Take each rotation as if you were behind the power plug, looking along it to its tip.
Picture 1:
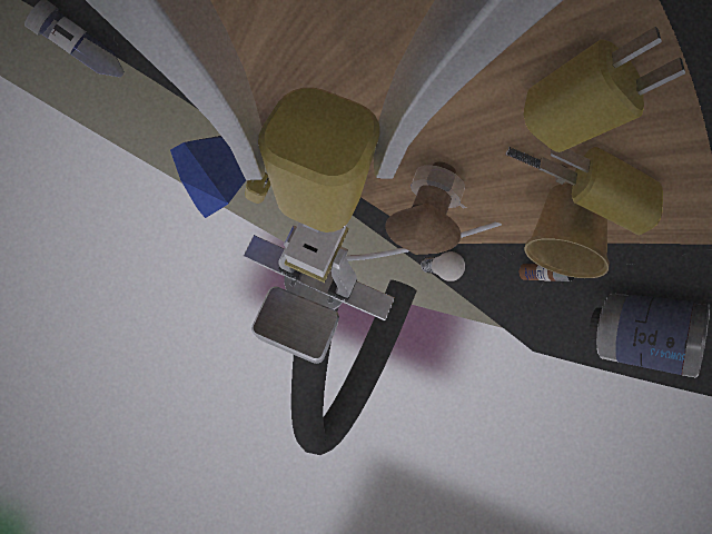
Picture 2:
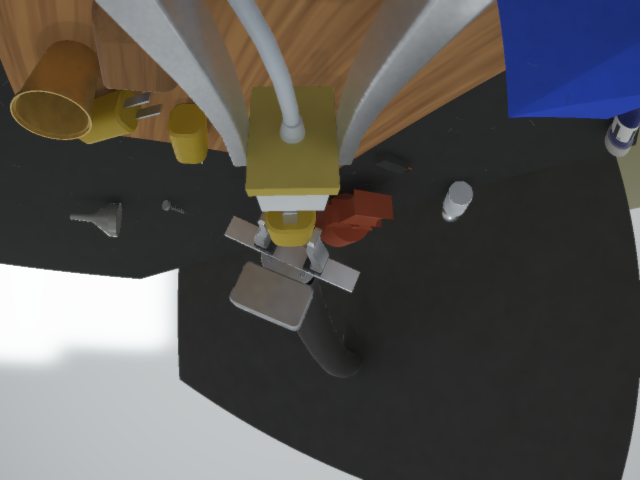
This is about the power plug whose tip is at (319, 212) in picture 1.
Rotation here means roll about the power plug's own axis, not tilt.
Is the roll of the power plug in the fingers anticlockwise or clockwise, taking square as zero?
Clockwise
